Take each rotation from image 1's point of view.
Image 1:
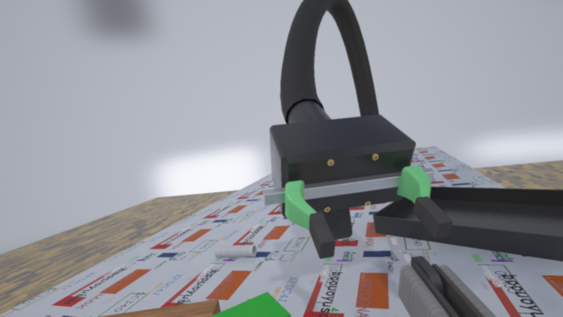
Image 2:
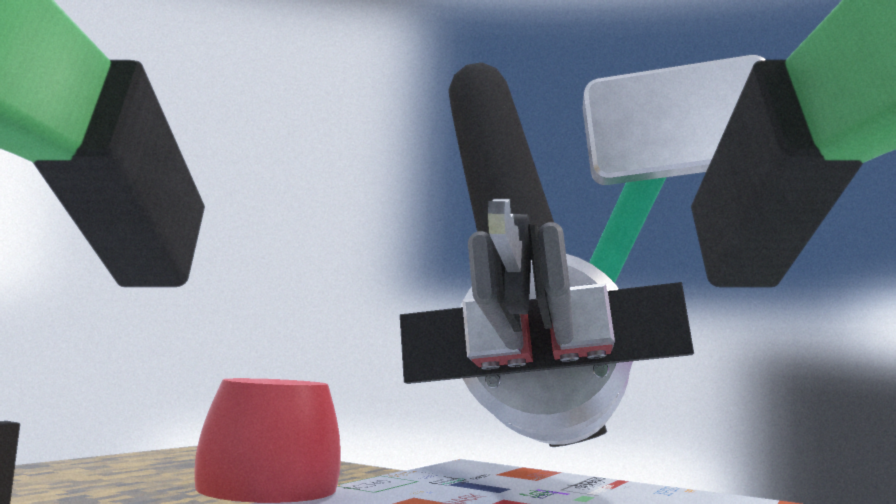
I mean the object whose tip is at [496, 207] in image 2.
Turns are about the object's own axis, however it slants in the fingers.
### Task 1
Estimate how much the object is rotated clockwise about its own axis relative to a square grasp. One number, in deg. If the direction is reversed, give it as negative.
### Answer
-9

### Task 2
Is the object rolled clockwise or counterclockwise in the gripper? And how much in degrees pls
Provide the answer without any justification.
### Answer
counterclockwise, 9 deg
